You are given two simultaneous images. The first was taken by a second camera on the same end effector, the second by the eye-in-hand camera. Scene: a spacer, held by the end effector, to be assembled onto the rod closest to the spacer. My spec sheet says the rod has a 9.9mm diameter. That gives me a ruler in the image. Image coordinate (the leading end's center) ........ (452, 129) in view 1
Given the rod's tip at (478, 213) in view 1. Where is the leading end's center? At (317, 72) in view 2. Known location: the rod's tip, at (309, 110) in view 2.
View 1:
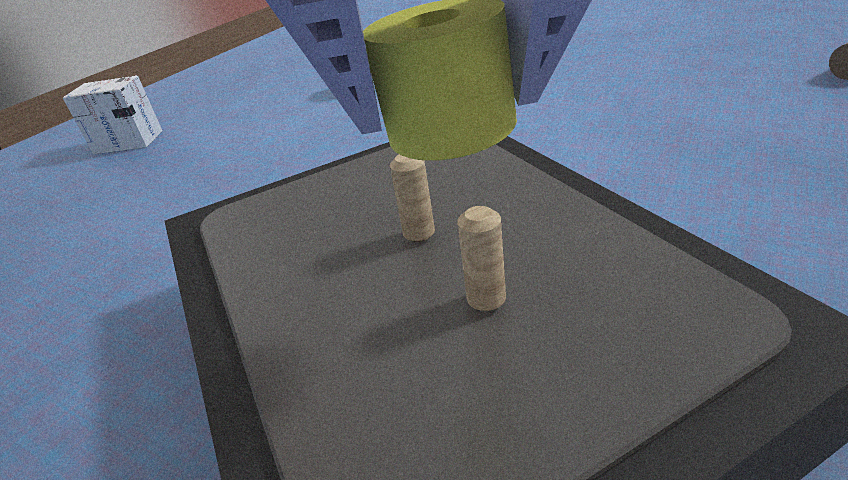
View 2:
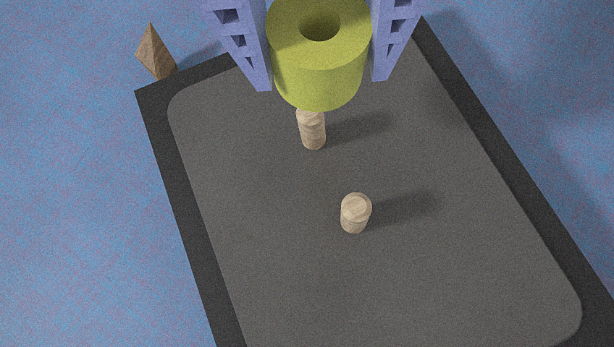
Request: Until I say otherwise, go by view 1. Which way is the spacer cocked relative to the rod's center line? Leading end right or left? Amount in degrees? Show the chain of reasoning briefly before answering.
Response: Leading end at (452, 129)
20 mm back along its center line: (433, 29)
If it were straight, that would be at (440, 27)
The difference has a component of 6.9 px left
At about 5.53 px/mm, that's 6.9 / 5.53 = 1.2 mm
Its top leans asin(1.2 / 20) = 3° that way, so its leading end points right
Final answer: Right, 3°
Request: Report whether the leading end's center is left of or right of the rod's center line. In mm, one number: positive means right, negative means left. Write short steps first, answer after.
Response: Leading end at (452, 129), rod at (478, 213)
Gap along the axis ≈ 21.7 mm
Pushed straight on, it lands at (462, 218)
Its miss has a component of 16.4 px left
Scale that way ≈ 4.44 px/mm
Offset = 16.4 / 4.44 = 3.7 mm
Final answer: -3.7
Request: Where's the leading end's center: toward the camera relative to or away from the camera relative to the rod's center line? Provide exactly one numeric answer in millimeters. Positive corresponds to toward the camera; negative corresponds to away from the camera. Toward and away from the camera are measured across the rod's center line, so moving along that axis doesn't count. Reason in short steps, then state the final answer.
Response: View 1: leading end at (452, 129), rod at (478, 213)
View 2: leading end at (317, 72), rod at (309, 110)
Let g be the gap along the axis, d the offset away from view 1's camera, and s the offset to the right in view 1
s ≈ -3.7 mm
In view 1 it looks 17.3 mm out along the axis: 0.84 g + 0.55 d + 0.01 s = 17.3
In view 2 it looks 10.5 mm out along the axis: 0.45 g - 0.87 d + 0.2 s = 10.5
Solving: g = 21.7 mm, d = -1.7 mm
Final answer: 1.7
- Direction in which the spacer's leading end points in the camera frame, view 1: [0.20, 0.80, 0.56]
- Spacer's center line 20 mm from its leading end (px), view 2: (318, 28)
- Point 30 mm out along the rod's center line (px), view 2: (302, 60)
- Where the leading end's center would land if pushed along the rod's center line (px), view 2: (320, 106)
